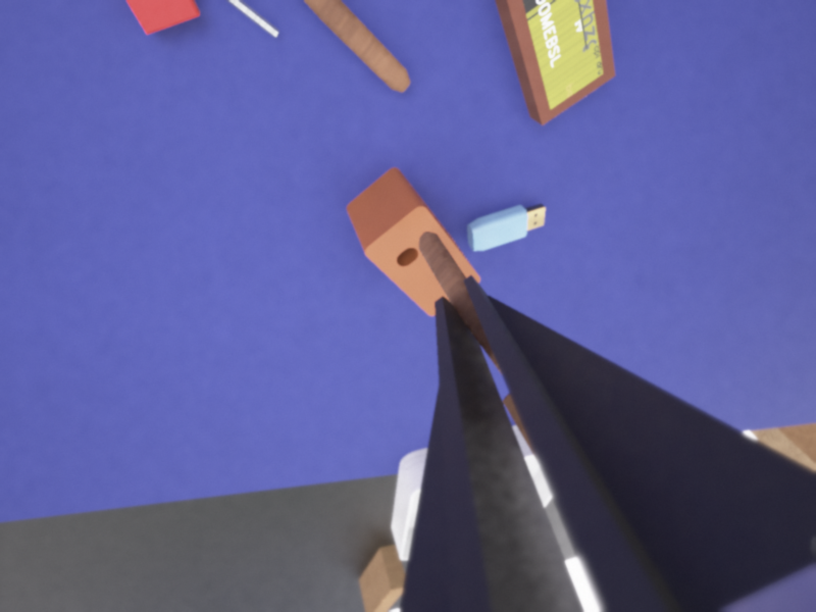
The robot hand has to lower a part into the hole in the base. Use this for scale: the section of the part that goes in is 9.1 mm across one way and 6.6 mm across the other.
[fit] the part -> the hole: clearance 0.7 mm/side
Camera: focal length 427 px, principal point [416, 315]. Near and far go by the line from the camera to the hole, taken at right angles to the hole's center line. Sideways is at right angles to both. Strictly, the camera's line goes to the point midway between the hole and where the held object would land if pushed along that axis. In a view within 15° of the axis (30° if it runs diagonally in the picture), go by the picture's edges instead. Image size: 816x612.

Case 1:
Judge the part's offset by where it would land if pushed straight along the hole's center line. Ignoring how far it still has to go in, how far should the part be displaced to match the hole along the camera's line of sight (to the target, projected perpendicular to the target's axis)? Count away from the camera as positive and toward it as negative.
+14 mm
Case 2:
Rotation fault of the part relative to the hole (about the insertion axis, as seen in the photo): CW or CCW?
CCW
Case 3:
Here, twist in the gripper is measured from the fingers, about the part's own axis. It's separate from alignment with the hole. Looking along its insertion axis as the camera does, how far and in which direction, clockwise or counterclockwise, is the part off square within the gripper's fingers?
It's 16.2° counterclockwise off square in the fingers.
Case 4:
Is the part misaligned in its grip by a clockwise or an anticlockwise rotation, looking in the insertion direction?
Anticlockwise
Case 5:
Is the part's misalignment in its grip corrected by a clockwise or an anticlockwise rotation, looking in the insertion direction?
Clockwise
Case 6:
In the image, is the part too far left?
No
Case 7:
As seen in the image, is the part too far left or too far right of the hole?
Too far right
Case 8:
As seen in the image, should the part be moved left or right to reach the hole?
Left
